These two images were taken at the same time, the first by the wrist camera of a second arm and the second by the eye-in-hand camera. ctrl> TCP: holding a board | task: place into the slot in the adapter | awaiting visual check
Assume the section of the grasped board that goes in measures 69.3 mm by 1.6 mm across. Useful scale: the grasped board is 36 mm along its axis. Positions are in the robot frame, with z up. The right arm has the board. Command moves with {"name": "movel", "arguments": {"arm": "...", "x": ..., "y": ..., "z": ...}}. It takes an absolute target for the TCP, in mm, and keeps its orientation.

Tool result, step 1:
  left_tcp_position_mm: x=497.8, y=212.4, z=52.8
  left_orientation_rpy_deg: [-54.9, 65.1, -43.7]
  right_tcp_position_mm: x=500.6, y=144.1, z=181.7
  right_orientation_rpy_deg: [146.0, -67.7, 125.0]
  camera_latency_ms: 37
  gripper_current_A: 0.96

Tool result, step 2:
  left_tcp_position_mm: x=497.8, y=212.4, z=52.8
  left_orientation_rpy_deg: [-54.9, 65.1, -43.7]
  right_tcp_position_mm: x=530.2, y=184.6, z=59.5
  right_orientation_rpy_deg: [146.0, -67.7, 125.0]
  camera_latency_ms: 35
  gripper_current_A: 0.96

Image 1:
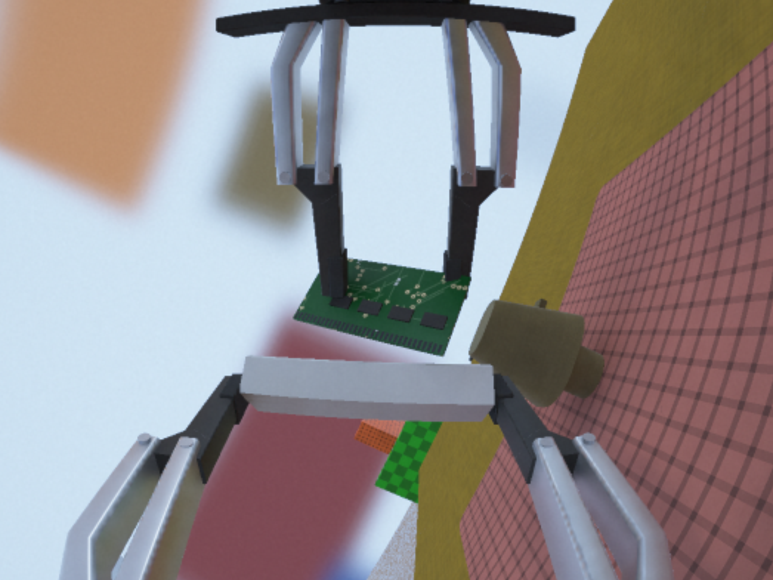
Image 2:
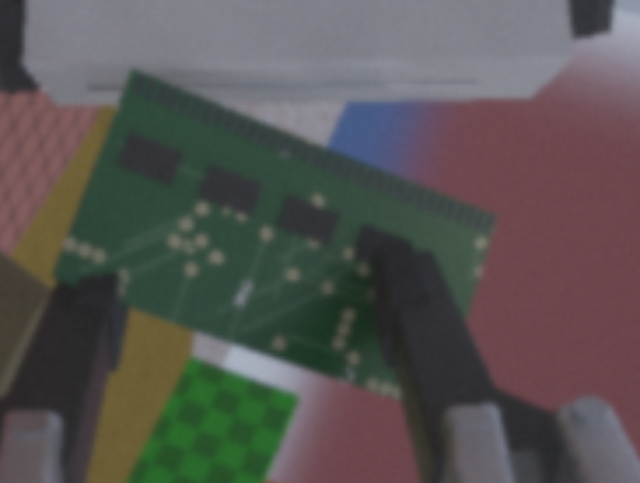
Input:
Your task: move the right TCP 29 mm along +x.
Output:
{"name": "movel", "arguments": {"arm": "right", "x": 559.2, "y": 184.6, "z": 59.5}}
